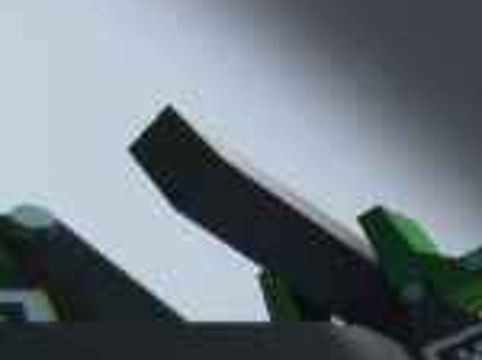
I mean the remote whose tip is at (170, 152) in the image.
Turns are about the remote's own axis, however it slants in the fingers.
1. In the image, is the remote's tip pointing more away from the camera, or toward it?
toward
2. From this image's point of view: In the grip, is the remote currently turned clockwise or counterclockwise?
counterclockwise
